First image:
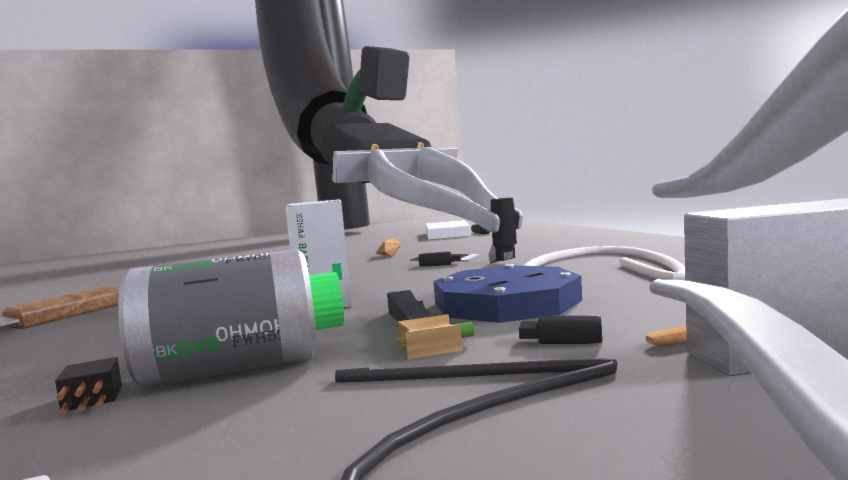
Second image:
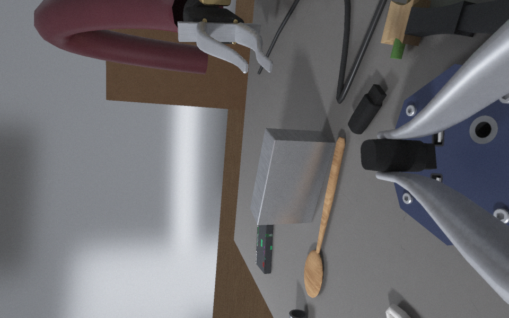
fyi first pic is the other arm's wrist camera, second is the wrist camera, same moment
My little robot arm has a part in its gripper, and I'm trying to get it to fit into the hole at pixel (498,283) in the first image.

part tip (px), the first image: [505, 259]
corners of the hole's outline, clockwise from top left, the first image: [487, 284], [503, 280], [509, 281], [492, 285]
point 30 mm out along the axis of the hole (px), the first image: [494, 223]
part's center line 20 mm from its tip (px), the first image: [503, 220]
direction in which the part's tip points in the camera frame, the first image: [0.08, 0.99, 0.13]
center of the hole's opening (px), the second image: [438, 132]
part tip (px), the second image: [431, 156]
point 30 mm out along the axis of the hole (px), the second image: [381, 128]
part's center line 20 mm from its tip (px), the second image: [392, 155]
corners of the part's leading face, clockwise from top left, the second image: [426, 145], [435, 143], [437, 168], [428, 169]
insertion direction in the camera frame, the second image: [0.95, 0.02, 0.31]
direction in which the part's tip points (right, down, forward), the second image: [0.95, 0.02, 0.31]
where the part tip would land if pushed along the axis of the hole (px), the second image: [450, 157]
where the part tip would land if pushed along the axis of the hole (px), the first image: [507, 278]
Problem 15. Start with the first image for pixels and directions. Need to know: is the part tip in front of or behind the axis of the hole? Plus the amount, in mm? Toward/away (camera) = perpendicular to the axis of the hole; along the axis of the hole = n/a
behind, 11.6 mm
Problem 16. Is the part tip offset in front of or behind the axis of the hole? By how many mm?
behind, 11.6 mm
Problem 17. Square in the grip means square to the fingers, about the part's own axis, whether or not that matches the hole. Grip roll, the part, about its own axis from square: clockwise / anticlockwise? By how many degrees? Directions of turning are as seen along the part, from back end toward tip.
anticlockwise, 8°
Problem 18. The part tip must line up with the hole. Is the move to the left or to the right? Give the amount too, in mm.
left, 4.5 mm
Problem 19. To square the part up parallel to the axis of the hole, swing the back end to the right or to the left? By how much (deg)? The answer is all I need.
0°
